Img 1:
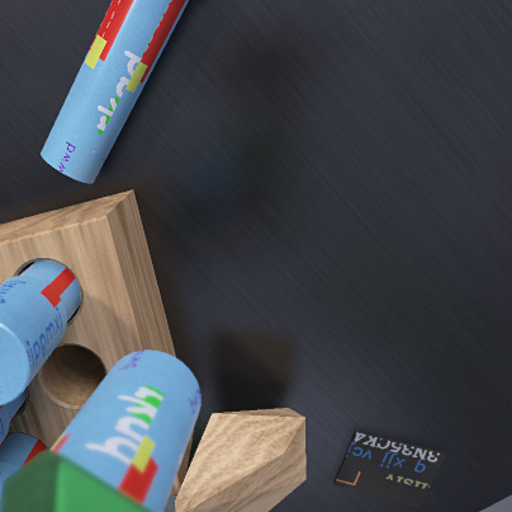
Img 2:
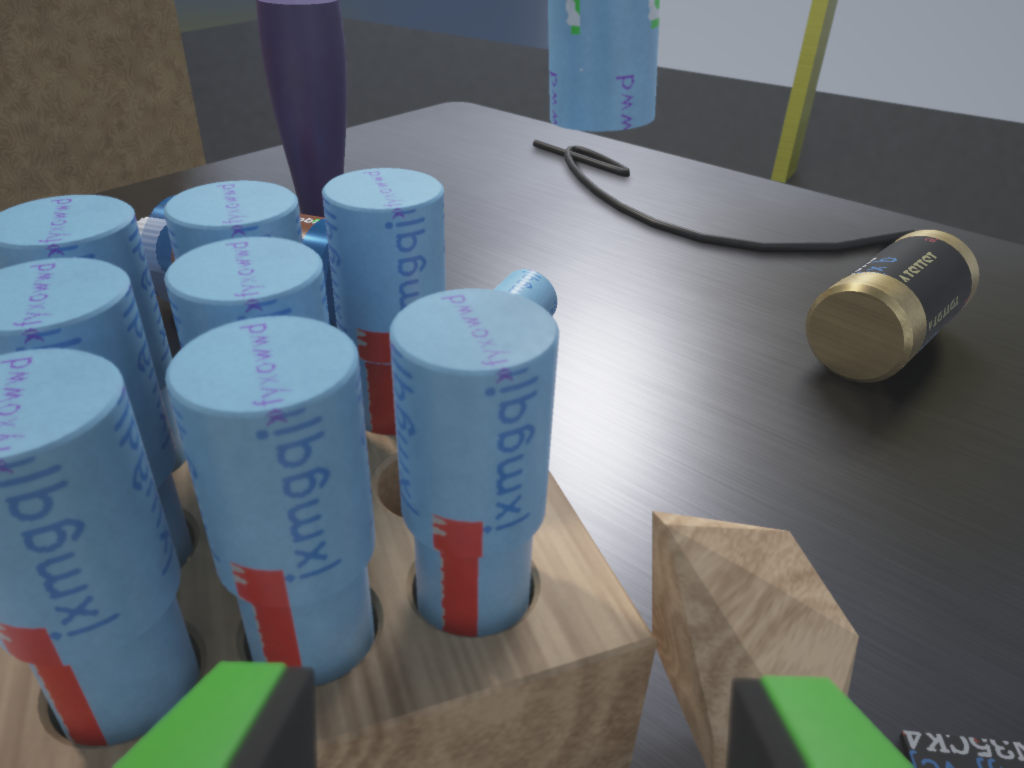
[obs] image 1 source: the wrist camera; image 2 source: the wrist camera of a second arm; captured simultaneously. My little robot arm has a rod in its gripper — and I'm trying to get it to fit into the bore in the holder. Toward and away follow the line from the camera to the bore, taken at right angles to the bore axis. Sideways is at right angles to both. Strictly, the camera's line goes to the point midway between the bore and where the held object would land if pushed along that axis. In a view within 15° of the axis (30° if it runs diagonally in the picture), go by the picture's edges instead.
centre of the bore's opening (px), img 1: [72, 376]
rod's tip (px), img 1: [152, 396]
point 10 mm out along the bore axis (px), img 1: [64, 391]
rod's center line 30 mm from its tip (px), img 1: [109, 474]
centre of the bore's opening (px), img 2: [430, 480]
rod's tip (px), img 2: [602, 118]
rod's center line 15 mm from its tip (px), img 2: [603, 29]
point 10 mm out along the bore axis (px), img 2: [428, 440]
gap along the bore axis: 63 mm
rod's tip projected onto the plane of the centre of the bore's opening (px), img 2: [575, 393]
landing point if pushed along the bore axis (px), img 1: [184, 296]
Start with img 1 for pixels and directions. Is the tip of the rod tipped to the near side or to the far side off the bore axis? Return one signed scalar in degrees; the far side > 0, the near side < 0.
+1
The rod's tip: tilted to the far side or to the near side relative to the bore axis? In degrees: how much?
far side, 1°
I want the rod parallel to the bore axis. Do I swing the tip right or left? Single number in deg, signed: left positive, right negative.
+5
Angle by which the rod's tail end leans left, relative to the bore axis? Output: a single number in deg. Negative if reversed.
+5
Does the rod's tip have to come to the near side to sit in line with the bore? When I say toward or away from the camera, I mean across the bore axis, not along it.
no
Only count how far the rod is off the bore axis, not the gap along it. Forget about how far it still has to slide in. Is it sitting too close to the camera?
Yes
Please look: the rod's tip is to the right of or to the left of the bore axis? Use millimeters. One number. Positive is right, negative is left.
+19
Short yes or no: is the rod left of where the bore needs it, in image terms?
No
